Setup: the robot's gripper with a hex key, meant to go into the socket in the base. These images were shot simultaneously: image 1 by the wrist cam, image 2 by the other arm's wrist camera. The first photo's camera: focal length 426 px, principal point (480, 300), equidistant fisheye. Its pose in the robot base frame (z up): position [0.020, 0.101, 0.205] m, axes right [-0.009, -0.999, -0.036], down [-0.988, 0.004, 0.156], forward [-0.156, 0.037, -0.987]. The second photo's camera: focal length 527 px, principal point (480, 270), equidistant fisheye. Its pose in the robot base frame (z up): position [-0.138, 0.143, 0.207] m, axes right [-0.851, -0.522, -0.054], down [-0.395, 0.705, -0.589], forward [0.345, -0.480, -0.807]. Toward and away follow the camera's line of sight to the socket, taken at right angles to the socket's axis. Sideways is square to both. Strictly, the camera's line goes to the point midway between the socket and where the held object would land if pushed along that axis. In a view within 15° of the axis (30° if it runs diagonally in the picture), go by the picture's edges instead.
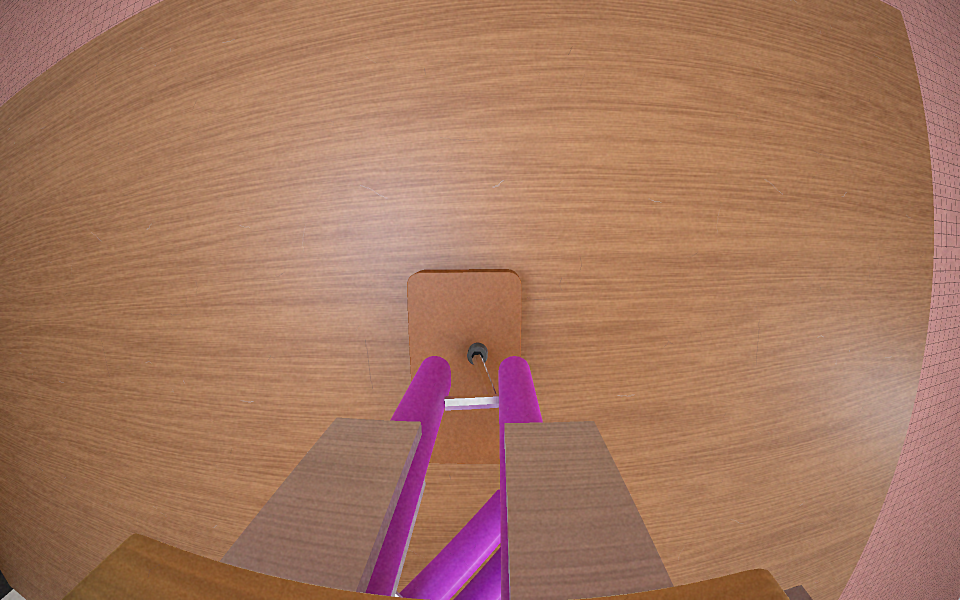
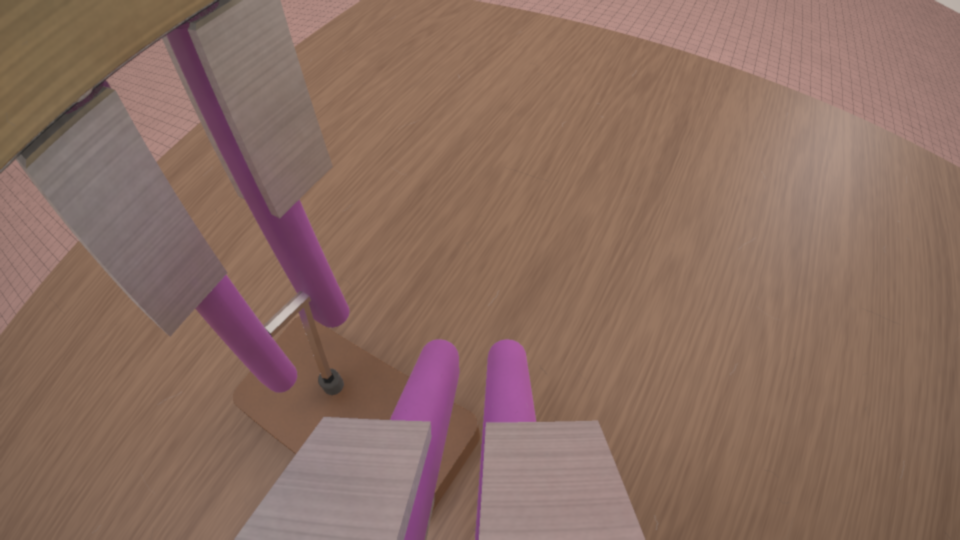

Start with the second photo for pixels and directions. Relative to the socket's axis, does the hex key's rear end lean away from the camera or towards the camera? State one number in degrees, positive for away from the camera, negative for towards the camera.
1.5
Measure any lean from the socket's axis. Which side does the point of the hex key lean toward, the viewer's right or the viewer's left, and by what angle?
The viewer's left, 8.7°
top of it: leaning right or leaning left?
right
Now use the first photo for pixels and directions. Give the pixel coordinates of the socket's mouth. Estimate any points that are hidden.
(477, 356)
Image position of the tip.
(477, 359)
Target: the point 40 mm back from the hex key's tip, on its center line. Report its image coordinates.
(489, 394)
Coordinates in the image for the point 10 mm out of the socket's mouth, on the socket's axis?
(476, 363)
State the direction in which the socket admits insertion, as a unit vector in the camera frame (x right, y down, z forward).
[0.04, -0.16, 0.99]
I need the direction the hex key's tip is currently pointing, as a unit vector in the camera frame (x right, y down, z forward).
[-0.12, -0.18, 0.98]
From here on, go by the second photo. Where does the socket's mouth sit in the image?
(328, 378)
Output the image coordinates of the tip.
(326, 374)
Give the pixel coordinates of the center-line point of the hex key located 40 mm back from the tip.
(304, 310)
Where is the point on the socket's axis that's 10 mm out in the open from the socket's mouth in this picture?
(320, 367)
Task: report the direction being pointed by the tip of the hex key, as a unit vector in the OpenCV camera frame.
[-0.05, 0.68, 0.73]
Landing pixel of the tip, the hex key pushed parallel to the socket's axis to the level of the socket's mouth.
(328, 378)
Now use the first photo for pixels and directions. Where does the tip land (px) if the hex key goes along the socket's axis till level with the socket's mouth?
(477, 356)
